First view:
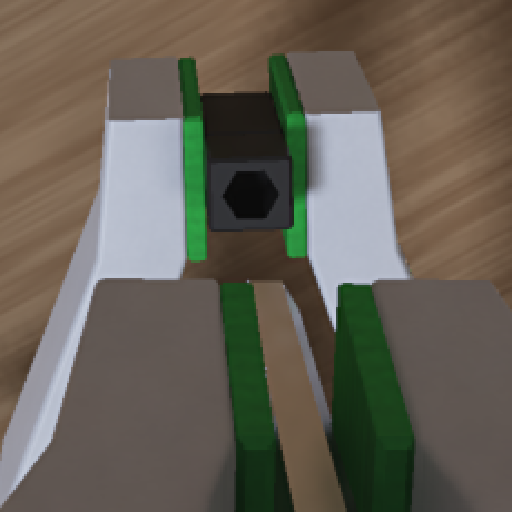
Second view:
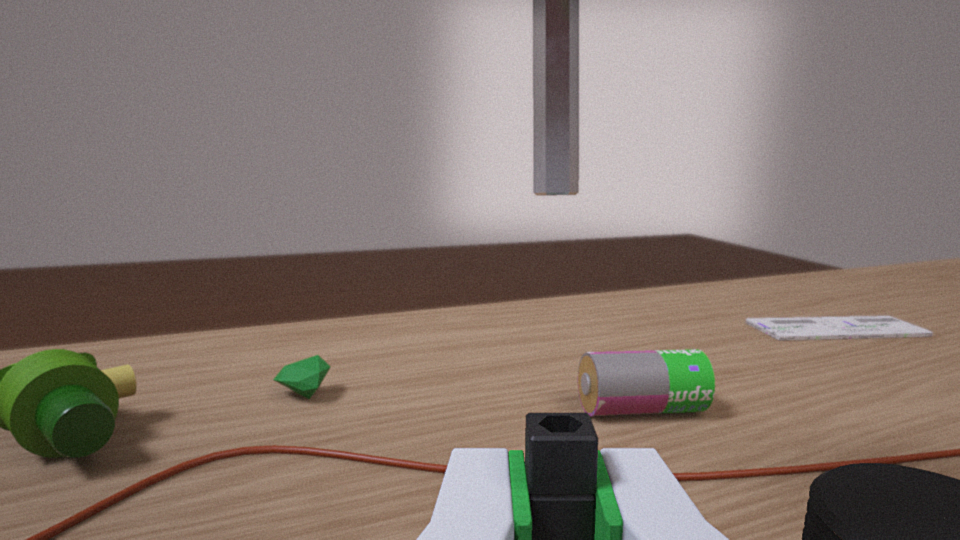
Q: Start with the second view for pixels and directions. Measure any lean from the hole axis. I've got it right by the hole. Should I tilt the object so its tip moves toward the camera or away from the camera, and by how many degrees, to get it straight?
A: Tip away from the camera, 6°

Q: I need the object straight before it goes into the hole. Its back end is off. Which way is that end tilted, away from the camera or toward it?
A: Away from the camera.

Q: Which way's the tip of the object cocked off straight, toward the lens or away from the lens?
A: Toward

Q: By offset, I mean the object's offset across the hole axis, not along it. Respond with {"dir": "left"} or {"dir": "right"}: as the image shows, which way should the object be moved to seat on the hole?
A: {"dir": "right"}

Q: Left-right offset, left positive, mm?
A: 1.3 mm

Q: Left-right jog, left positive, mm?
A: -1.3 mm

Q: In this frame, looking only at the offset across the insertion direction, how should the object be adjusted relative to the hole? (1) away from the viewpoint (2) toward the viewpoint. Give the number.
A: 2

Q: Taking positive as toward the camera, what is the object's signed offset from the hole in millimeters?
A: -1.0 mm
